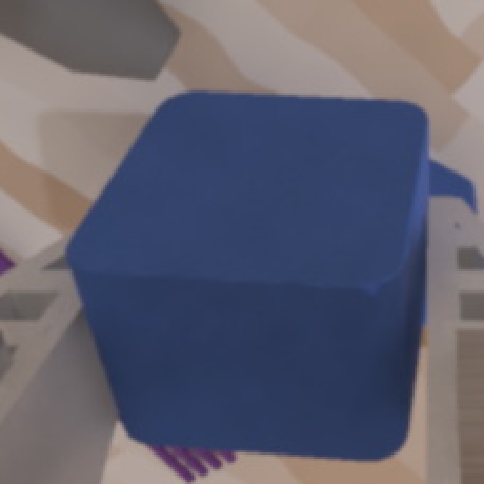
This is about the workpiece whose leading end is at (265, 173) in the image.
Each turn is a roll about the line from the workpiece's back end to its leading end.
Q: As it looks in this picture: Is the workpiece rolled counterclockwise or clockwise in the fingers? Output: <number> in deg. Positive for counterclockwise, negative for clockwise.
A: -5
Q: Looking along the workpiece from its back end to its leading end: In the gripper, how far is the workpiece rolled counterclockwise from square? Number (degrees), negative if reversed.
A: 5
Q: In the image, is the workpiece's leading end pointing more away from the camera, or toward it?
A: toward
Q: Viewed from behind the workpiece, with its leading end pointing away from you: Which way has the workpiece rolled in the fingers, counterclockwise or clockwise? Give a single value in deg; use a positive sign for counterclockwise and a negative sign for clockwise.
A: 5
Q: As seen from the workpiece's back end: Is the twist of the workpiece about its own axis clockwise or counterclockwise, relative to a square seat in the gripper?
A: counterclockwise
